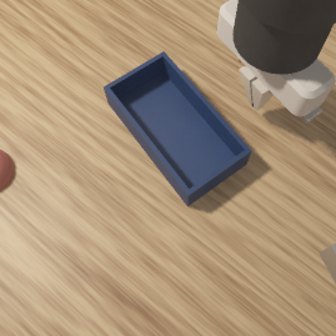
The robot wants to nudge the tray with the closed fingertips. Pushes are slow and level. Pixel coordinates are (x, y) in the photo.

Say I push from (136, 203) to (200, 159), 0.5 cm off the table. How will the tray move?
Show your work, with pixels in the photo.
In the photo, it goes mostly right.
The center of mass is at (175, 128).
The push's line passes below the center of mass.
Pushing right, below the center of mass, turns it counterclockwise.
Answer: It slides, and turns counterclockwise by about 30° (seen from above).
